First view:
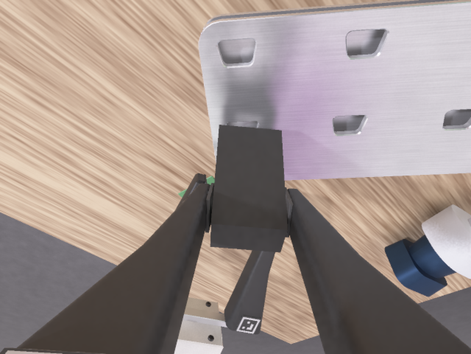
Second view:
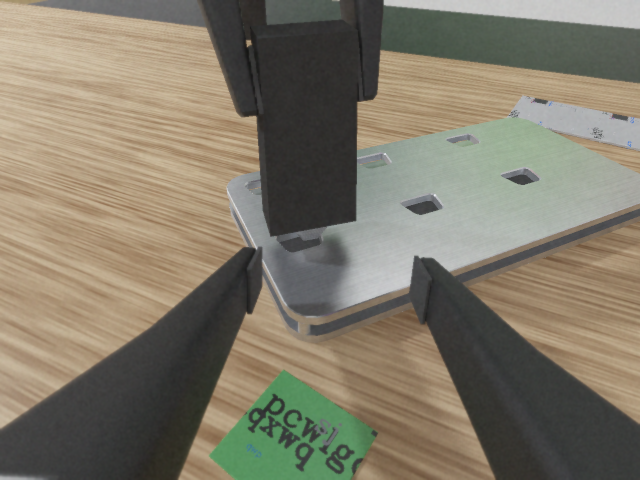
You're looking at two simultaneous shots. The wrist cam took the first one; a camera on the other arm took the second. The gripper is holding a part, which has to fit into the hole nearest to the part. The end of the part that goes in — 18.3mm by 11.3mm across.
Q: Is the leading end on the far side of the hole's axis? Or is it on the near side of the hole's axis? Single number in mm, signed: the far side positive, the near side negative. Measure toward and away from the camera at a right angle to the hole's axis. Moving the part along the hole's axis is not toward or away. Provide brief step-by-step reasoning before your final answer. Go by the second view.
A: The second view: leading end at (309, 235), hole at (301, 238)
The first view: leading end at (248, 130), hole at (242, 131)
Let g be the gap along the axis, d the offset away from the second view's camera, and s the offset to the right in the second view
s ≈ 3.7 mm
In the second view it looks 1.3 mm out along the axis: 0.77 g + 0.64 d - 0.01 s = 1.3
In the first view it looks -0.3 mm out along the axis: 0.53 g - 0.81 d + 0.27 s = -0.3
Solving: g = 0.3 mm, d = 1.8 mm
Final answer: +1.8

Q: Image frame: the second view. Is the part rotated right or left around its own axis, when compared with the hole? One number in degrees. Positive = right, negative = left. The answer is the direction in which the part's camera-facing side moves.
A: -9

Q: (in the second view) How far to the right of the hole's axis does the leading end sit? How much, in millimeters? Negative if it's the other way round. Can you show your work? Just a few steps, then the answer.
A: Leading end at (309, 235), hole at (301, 238)
Gap along the axis ≈ 0.2 mm
Pushed straight in, it lands at (309, 235)
Its miss has a component of 8.1 px right
Scale that way ≈ 2.19 px/mm
Offset = 8.1 / 2.19 = 3.7 mm
Final answer: +3.7

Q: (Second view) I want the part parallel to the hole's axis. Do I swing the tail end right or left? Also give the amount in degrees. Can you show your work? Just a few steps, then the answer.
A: Leading end at (309, 235)
50 mm back along its center line: (306, 133)
If it were straight, that would be at (308, 133)
The difference has a component of 2.1 px left
At about 2.65 px/mm, that's 2.1 / 2.65 = 0.8 mm
Its tail end leans asin(0.8 / 50) = 1° that way, so its leading end points right
Final answer: Right, 1°

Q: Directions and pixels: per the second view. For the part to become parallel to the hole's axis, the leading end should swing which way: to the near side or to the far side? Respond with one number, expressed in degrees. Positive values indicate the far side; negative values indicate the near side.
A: 0
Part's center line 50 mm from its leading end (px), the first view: (248, 182)
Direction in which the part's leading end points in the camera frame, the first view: [0.04, -0.66, 0.75]
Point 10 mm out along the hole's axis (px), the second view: (300, 221)
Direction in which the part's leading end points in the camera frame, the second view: [0.01, 0.76, 0.65]
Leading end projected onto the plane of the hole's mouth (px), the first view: (248, 130)
